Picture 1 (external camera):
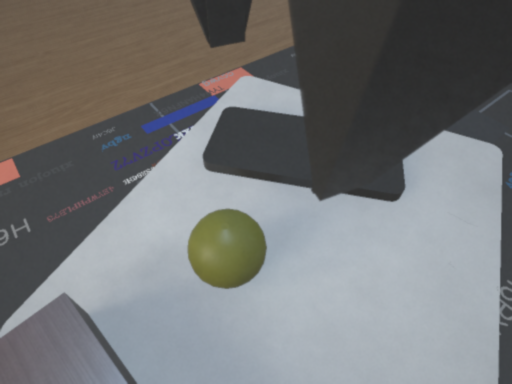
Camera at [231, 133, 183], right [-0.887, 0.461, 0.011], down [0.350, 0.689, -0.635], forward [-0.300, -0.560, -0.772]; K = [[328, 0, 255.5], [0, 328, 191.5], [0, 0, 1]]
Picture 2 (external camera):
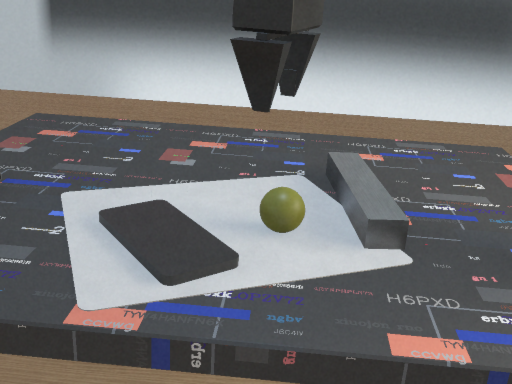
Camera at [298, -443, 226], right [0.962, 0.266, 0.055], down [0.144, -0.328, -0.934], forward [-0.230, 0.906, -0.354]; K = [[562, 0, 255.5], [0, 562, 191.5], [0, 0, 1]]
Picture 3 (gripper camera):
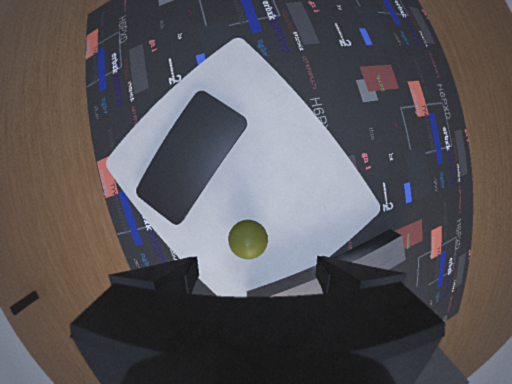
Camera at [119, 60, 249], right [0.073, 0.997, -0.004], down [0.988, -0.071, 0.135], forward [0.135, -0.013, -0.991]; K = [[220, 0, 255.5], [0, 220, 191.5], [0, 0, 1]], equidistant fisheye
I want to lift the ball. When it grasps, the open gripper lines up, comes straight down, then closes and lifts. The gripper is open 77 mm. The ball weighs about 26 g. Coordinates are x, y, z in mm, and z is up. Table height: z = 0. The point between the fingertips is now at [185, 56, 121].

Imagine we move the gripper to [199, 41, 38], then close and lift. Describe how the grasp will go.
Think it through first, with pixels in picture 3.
Open fingertips: [206, 242] and [281, 243]
Their height above the table: 38 mm
Way in: clear.
The fingers overlap it by 5 mm from their tips.
They meet a corner or a slope.
That's too steep for friction to hold.
Answer: It slips out of the fingers as they lift.
